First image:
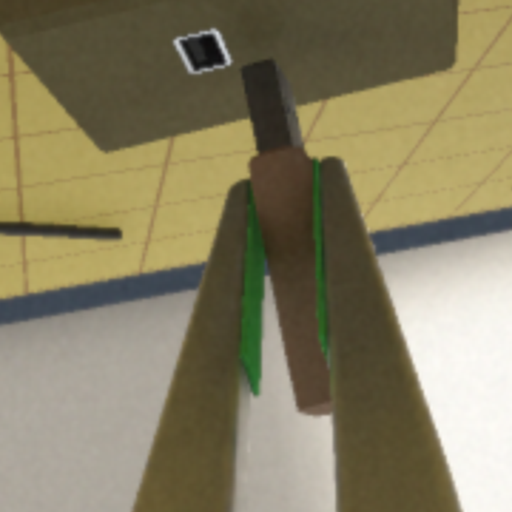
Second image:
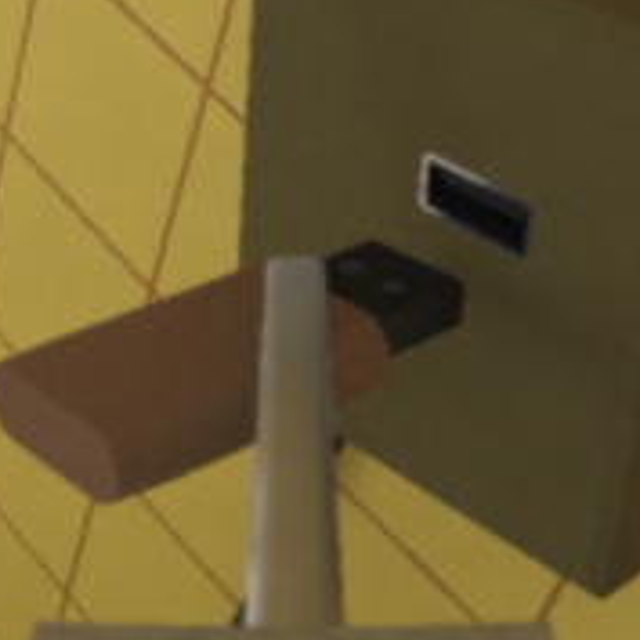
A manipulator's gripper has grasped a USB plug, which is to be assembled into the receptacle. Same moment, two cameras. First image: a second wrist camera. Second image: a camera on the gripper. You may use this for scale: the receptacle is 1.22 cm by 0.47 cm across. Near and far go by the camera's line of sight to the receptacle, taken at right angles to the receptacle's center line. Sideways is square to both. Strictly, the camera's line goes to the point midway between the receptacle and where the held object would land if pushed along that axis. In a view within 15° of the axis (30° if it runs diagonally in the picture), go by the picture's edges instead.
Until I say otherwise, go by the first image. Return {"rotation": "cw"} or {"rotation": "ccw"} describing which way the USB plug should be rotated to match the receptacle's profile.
{"rotation": "cw"}
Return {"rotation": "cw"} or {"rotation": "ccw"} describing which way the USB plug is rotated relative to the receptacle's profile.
{"rotation": "ccw"}
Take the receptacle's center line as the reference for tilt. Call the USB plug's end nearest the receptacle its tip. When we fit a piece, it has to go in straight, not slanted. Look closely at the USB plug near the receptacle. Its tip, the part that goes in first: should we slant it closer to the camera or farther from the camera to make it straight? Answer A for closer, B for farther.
B
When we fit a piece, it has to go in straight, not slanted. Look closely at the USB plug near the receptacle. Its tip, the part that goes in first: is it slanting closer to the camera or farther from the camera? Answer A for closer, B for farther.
A
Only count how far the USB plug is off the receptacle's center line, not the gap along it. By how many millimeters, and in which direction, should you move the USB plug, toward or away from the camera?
2 mm toward the camera
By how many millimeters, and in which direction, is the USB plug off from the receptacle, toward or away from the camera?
2 mm away from the camera
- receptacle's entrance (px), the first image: [203, 52]
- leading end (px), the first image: [265, 74]
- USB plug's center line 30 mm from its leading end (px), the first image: [316, 313]
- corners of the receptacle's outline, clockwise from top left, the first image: [177, 39], [213, 31], [228, 63], [194, 71]
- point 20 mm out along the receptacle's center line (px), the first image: [231, 203]
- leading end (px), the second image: [417, 279]
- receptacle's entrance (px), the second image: [475, 205]
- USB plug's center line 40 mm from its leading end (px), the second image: [51, 431]
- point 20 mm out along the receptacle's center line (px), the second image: [313, 277]
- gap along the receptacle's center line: 4 mm
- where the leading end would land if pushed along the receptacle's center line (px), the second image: [449, 265]
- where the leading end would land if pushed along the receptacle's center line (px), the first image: [259, 45]
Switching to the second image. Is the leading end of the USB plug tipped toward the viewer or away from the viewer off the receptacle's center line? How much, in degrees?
toward, 1°
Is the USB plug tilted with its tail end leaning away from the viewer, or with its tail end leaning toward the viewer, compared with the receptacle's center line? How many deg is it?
away, 1°
